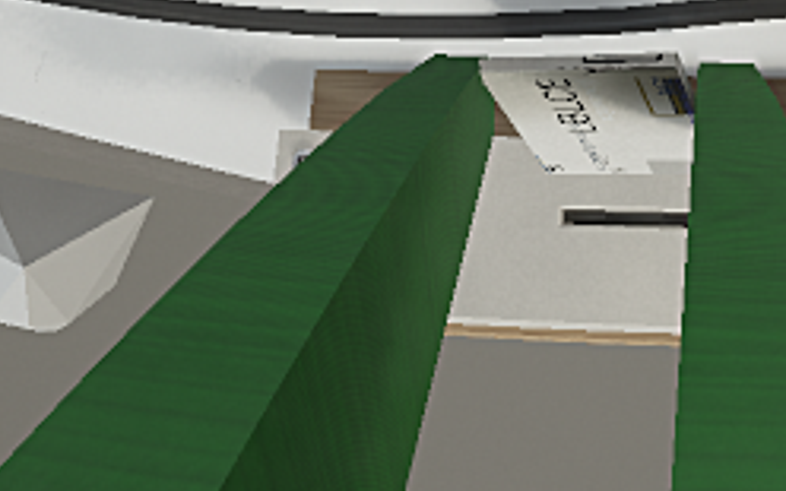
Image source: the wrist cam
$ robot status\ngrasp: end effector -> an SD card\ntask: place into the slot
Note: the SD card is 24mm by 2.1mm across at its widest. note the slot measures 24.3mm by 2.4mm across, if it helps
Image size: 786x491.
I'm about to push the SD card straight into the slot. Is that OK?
Not yet. Swing the SD card's back end 7° to the right and 10° toward the bottom of the picture, pivoting on its leading end. Shift the SD card 1.0 mm to the left and 3.8 mm toward the bottom of the picture. Then guide it straight in.
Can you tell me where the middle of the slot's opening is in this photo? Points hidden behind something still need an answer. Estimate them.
(639, 218)
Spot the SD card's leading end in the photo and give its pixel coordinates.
(633, 167)
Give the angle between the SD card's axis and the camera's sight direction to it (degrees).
26°
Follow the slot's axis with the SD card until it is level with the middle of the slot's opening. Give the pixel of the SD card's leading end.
(645, 194)
